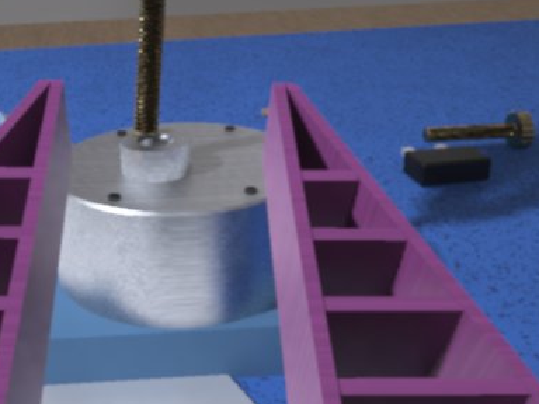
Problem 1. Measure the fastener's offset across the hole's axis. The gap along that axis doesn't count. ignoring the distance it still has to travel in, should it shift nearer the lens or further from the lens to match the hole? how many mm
nearer the lens, 8.8 mm
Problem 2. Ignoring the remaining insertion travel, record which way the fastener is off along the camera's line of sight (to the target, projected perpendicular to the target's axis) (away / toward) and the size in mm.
Away, 8.8 mm
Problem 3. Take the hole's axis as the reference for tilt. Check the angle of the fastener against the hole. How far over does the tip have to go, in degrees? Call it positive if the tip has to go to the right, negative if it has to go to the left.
+5.7°
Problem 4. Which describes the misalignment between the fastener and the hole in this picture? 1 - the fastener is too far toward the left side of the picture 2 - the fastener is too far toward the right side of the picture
1
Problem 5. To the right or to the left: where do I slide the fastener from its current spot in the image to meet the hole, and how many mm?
To the right, 3.4 mm
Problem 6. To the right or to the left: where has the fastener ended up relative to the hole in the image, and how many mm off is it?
To the left, 3.4 mm
